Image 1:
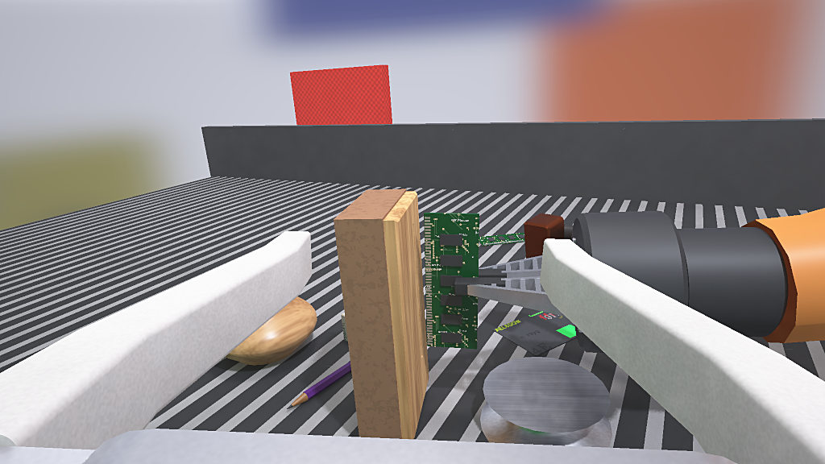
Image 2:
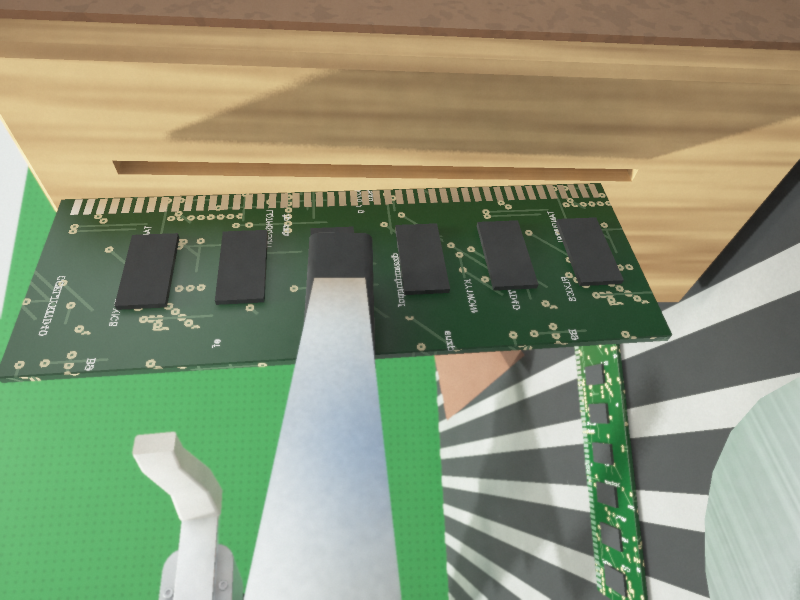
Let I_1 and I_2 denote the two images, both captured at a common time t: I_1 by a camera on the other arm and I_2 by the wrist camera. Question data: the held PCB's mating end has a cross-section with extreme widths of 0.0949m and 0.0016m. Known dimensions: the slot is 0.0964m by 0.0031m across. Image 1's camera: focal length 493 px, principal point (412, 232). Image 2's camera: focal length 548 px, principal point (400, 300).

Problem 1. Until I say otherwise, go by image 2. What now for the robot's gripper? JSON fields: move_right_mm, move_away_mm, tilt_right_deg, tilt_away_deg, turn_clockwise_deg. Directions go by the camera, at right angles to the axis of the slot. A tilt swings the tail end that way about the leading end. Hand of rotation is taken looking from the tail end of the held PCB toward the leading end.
{"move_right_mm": 7.9, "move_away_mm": 0.1, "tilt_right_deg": -2, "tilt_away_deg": 1, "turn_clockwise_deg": 1}
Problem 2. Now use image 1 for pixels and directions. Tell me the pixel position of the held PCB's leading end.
(425, 282)
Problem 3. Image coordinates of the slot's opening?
(418, 293)
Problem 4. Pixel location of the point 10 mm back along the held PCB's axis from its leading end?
(440, 283)
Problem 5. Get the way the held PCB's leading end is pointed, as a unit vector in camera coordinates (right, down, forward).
[-0.99, -0.02, 0.16]
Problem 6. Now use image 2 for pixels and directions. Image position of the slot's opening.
(387, 171)
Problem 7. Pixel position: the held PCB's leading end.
(345, 193)
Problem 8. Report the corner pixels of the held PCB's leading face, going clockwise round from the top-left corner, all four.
(76, 198), (588, 182), (585, 189), (80, 205)
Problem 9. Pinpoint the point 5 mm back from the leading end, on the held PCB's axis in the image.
(346, 213)
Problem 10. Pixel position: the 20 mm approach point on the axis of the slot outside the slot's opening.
(393, 254)
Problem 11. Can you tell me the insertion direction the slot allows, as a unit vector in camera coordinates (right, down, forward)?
[-0.07, -0.81, 0.58]
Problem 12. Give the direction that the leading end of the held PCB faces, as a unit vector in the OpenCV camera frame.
[-0.11, -0.80, 0.59]
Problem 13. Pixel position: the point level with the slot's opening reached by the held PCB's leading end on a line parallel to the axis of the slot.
(344, 172)
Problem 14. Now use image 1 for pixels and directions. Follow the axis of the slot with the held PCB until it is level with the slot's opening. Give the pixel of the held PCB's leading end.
(417, 282)
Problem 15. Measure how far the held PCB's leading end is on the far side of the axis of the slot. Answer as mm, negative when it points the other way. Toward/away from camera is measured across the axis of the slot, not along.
-4
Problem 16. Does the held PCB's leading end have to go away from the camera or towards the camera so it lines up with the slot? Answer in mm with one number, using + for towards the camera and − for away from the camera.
-4
